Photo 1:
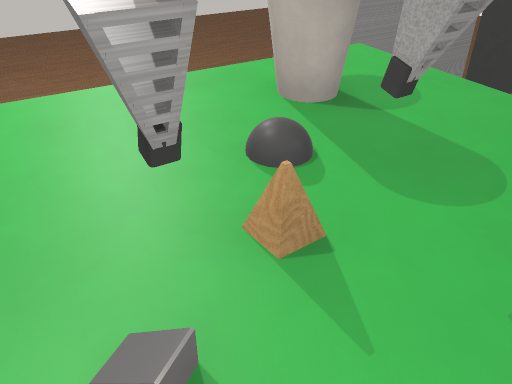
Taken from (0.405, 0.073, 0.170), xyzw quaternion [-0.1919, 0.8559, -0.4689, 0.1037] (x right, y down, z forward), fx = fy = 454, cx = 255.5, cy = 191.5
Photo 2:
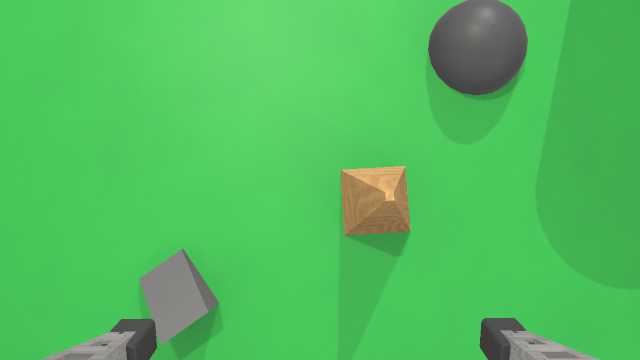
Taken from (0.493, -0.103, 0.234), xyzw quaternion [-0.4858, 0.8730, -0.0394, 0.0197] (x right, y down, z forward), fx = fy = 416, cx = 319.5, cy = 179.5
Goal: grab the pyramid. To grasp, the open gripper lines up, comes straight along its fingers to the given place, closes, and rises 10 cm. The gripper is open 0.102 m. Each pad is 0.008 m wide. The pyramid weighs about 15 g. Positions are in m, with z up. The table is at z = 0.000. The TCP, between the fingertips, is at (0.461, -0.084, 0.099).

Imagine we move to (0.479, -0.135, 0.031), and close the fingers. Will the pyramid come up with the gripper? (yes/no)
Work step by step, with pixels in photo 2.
Open fingertips: (284, 207) and (493, 206)
Their height above the table: 0.031 m
Way in: clear.
The fingers overlap it by 0.012 m from their tips.
Width at the pads: 0.015 m
Once gripped, the pads press on it about 20° from head-on.
Weight: about 15 g
Center of mass: (378, 199)
The pads can hold that.
Answer: yes

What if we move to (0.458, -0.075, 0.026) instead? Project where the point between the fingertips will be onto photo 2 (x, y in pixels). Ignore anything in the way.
(306, 307)

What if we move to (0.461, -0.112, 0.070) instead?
(380, 273)

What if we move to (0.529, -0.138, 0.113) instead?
(354, 50)

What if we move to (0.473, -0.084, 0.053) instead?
(304, 280)

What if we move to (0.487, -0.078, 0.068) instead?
(271, 262)

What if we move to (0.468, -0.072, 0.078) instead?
(282, 318)
